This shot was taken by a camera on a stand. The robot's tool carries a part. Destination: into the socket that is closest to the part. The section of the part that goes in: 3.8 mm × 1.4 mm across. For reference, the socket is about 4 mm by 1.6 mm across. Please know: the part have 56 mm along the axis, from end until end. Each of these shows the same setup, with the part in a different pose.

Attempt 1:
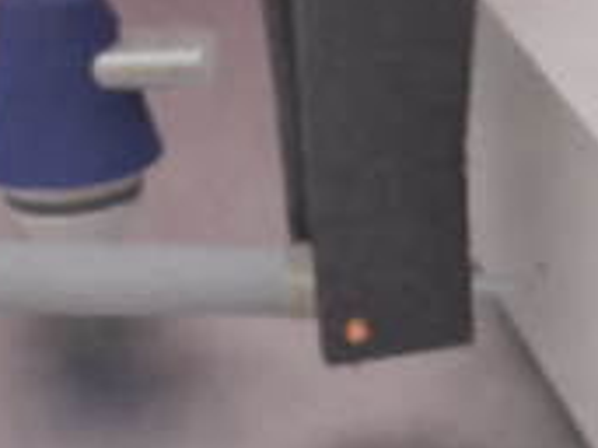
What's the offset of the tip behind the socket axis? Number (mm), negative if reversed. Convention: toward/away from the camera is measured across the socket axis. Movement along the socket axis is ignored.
0.5

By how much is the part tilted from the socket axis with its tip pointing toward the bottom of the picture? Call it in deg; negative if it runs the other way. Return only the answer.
10

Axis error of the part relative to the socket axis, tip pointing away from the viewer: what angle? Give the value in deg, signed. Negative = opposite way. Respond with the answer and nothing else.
-8

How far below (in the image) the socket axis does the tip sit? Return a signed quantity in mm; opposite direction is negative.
1.4

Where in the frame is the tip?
(534, 285)

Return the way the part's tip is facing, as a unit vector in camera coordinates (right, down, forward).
[0.99, 0.02, 0.15]

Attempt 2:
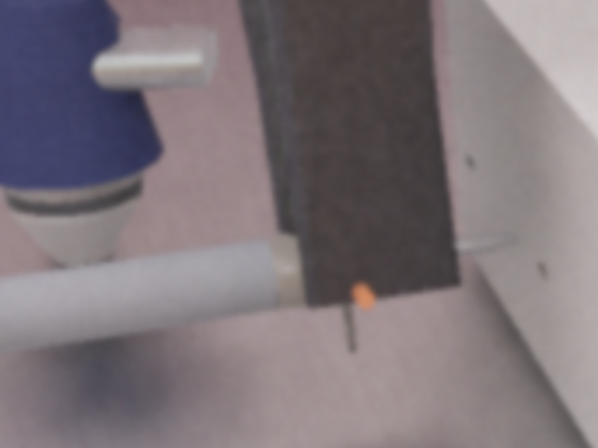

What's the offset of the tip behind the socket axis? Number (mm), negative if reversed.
0.1

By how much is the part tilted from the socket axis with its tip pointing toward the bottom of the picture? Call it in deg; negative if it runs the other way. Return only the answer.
0

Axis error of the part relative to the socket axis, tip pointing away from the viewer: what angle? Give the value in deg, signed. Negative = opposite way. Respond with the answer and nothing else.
0

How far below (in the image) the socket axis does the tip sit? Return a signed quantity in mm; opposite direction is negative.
-3.8

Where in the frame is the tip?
(517, 237)

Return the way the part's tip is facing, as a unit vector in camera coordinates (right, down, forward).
[0.95, -0.15, 0.28]

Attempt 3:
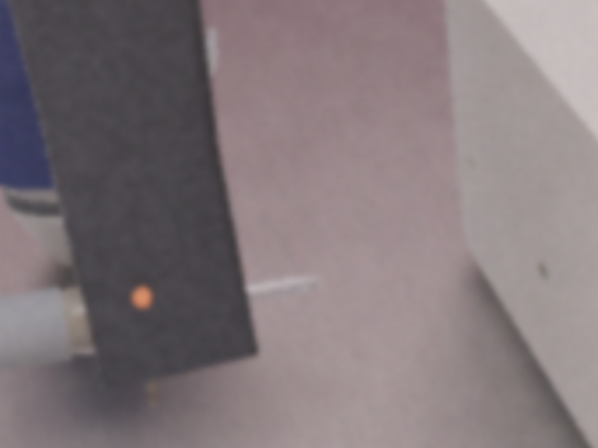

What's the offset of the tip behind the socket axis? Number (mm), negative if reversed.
-0.9

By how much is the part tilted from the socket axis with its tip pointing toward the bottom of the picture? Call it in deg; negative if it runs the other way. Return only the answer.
-1

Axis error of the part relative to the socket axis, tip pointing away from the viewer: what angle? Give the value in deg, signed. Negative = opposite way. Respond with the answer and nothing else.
-2

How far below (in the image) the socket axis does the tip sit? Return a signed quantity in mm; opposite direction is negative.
-2.3

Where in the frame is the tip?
(322, 280)

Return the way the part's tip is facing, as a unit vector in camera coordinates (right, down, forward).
[0.95, -0.16, 0.25]

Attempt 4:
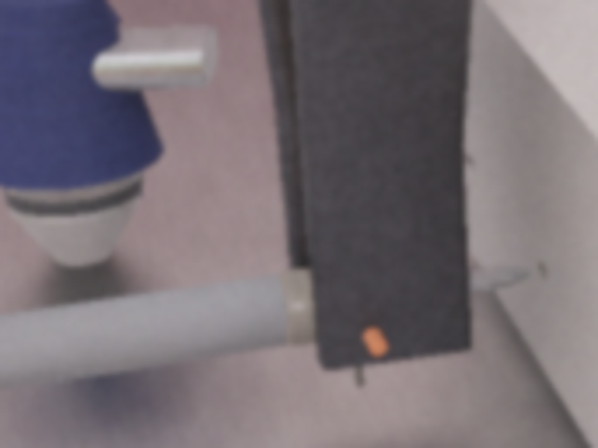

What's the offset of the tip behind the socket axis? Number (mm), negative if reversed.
0.0

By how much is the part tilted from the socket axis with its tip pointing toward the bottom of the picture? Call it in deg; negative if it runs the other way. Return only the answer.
0

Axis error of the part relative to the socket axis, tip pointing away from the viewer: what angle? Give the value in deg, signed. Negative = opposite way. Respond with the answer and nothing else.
0

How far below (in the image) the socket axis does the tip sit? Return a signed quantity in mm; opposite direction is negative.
0.0

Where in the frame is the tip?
(527, 272)

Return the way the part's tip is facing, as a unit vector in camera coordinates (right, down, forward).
[0.95, -0.15, 0.29]

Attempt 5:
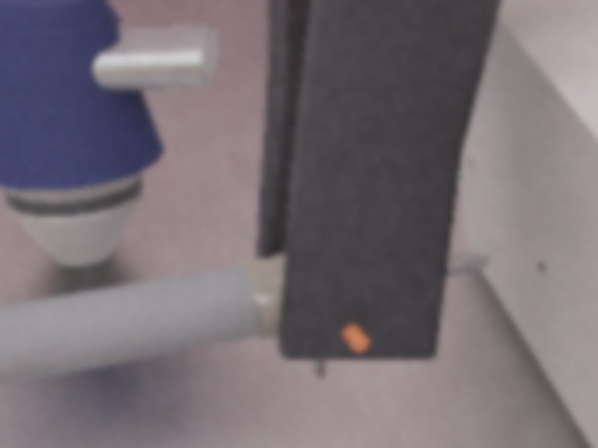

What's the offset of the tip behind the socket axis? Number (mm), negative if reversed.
-2.1

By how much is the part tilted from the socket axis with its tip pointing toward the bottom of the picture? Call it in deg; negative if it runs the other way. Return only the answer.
-2

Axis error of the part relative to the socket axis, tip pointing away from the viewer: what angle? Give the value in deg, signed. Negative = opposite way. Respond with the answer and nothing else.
8

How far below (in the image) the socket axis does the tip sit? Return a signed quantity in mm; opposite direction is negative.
-1.9

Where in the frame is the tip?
(487, 259)

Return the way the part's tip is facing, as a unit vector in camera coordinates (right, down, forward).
[0.89, -0.17, 0.42]

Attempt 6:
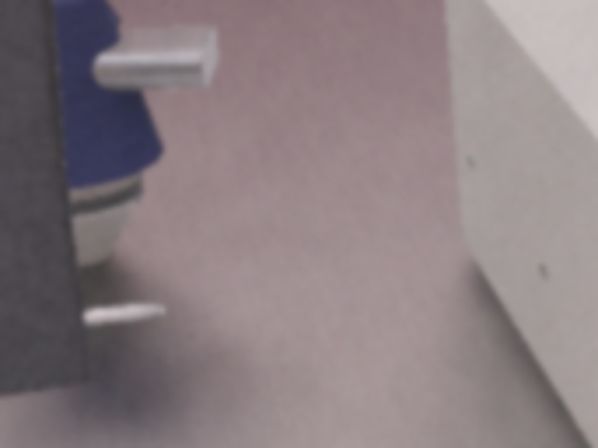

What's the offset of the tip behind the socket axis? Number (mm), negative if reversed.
-1.4

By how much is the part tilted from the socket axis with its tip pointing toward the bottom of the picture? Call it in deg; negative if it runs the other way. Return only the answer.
2

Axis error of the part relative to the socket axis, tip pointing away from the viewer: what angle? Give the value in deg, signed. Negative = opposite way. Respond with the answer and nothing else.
-6

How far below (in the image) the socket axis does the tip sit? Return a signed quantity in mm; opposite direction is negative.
-1.8

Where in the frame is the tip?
(163, 308)

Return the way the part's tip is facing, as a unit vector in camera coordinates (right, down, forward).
[0.98, -0.11, 0.19]

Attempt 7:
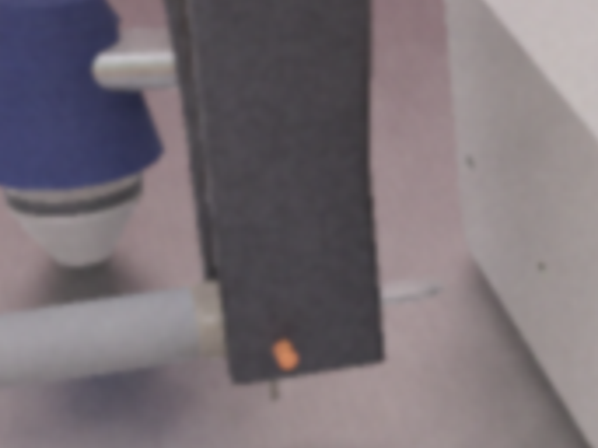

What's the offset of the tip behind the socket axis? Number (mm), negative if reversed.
0.0

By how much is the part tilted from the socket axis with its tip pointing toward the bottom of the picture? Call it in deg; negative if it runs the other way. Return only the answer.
0

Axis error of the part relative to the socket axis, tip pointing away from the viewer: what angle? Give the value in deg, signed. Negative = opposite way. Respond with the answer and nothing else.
0

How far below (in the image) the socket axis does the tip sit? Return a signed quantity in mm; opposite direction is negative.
0.0

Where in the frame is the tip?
(443, 285)

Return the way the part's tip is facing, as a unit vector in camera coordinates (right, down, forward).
[0.95, -0.15, 0.29]

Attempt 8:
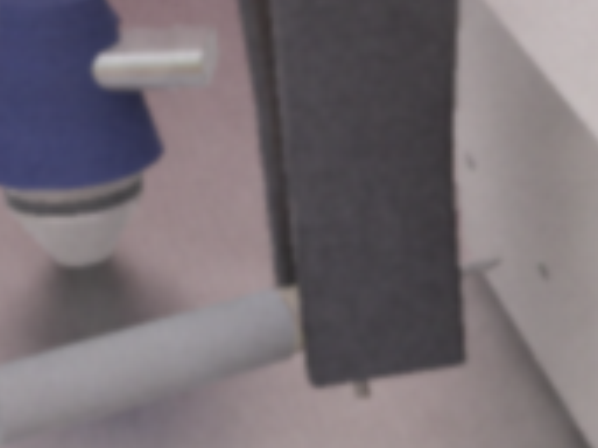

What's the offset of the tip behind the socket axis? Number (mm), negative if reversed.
-0.8

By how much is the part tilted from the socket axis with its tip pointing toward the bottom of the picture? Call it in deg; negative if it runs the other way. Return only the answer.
-7

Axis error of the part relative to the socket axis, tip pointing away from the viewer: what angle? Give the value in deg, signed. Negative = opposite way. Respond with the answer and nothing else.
18

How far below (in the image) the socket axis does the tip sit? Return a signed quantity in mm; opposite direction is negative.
-1.7

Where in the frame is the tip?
(497, 260)

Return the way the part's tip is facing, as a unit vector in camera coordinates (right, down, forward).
[0.79, -0.25, 0.57]
